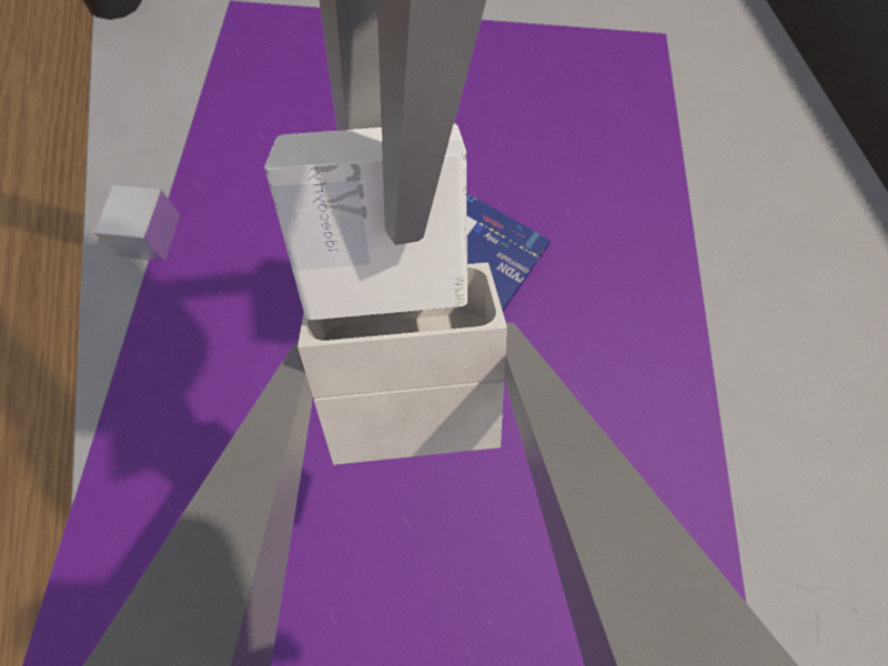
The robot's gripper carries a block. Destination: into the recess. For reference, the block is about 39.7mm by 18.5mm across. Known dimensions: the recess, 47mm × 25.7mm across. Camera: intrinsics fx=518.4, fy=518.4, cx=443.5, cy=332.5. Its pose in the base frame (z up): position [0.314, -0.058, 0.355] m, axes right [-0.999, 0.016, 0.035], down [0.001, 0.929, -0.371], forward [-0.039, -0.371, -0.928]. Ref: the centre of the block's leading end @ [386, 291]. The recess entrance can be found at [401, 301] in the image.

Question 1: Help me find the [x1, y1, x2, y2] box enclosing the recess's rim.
[304, 265, 500, 342]
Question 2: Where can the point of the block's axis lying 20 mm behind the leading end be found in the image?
[377, 221]
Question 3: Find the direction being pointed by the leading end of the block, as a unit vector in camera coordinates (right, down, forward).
[0.04, 0.76, 0.65]
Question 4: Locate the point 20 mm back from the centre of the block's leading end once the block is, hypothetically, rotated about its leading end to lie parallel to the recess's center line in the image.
[377, 221]
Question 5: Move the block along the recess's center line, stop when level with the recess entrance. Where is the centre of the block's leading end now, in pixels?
[387, 300]
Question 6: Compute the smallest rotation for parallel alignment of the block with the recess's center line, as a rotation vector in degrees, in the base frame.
[0, 0, 0]
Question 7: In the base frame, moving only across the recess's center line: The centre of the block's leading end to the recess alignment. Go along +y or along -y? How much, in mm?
0.5 mm +y
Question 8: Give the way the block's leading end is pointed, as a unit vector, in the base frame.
[-0.06, 0.46, -0.89]
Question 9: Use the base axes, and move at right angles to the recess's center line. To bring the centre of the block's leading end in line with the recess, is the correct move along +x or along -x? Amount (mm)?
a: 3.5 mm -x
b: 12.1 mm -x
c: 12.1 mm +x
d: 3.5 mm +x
a
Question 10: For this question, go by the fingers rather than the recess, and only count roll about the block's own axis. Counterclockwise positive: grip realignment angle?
+20.9°
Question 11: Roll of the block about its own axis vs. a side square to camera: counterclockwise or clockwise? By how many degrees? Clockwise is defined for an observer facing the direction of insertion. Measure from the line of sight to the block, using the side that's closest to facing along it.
3.8° clockwise
